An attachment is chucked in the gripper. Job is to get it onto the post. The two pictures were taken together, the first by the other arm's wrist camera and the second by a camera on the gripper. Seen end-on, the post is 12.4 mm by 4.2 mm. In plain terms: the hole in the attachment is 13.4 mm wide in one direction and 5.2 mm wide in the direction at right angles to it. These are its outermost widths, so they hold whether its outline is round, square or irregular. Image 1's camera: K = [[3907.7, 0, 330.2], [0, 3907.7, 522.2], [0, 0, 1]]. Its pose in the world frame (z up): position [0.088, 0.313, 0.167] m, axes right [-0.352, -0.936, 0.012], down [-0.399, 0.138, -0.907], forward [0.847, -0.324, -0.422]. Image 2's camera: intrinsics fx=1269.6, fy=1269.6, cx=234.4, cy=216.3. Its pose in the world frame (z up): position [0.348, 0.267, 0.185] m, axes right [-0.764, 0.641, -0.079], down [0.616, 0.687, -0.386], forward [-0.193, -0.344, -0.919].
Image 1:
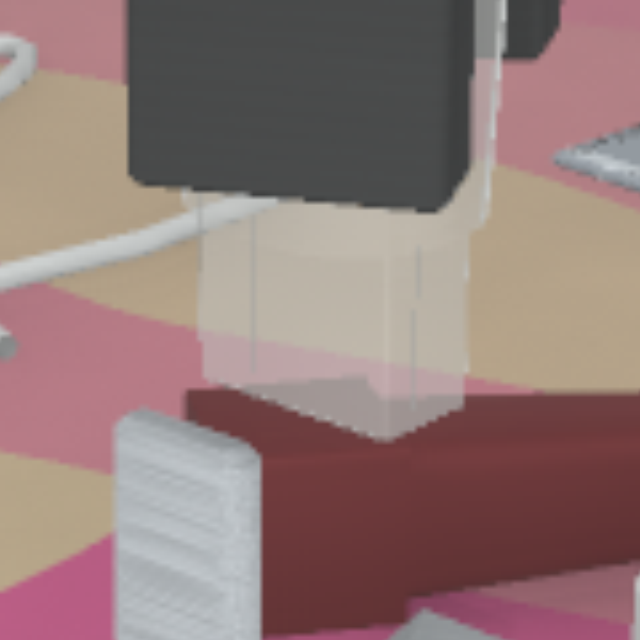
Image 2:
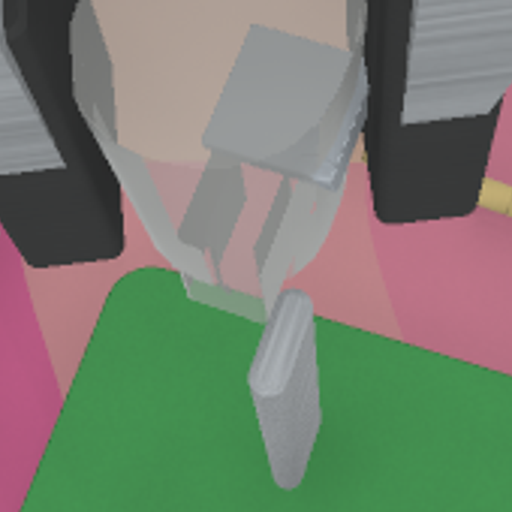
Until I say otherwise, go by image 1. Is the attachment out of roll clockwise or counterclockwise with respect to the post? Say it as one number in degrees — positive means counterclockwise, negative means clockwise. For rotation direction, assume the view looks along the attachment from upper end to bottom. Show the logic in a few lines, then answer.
Across its bottom, its midline runs from (240, 360) to (427, 425)
Matched to the post, that would run from (237, 361) to (429, 423)
So it's rolled about 2° clockwise
=> -2
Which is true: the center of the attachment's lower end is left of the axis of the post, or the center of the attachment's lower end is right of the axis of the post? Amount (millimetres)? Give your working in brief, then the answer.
Bottom at (331, 391), post at (186, 430)
Gap along the axis ≈ 3.5 mm
Pushed straight on, it lands at (331, 437)
Its miss has a component of 144.4 px right
Scale that way ≈ 14.29 px/mm
Offset = 144.4 / 14.29 = 10.1 mm
=> right, 10.1 mm
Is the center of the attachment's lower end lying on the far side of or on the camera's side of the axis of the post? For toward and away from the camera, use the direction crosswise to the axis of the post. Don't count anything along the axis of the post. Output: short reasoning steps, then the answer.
Image 1: bottom at (331, 391), post at (186, 430)
Image 2: bottom at (255, 239), post at (280, 338)
Let g be the gap along the axis, d the offset away from image 1's camera, and s the offset to the right in image 1
s ≈ 10.1 mm
In image 1 it looks 2.6 mm out along the axis: 0.92 g + 0.4 d - 0.01 s = 2.6
In image 2 it looks -1.0 mm across the axis (right is positive): -0.98 d - 0.22 s = -1.0
Solving: g = 3.5 mm, d = -1.2 mm
=> camera's side
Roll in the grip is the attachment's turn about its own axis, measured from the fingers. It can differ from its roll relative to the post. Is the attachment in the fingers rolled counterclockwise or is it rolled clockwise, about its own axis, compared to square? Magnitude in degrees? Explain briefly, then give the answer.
Across its bottom, its midline runs from (240, 360) to (427, 425)
Square in the fingers, that would run from (212, 379) to (452, 404)
So it's rolled about 27° clockwise
=> clockwise, 27 degrees
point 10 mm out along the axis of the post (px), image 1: (186, 297)
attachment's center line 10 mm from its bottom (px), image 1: (333, 257)
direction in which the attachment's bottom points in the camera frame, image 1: [-0.01, 0.91, 0.42]
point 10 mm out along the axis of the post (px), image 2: (275, 308)
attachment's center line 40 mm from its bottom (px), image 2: (221, 47)
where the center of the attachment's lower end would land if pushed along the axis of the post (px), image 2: (257, 251)
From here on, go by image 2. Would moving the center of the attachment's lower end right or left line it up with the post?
right
